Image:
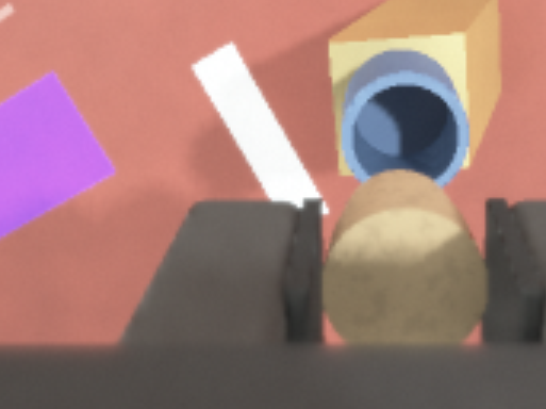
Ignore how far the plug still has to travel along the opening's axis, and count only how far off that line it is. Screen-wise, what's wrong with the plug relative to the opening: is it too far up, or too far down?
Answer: It's too far down on the screen.
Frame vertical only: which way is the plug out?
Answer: Toward the bottom
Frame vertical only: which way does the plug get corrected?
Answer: Toward the top
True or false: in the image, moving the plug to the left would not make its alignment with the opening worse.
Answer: False
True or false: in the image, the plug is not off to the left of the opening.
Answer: False
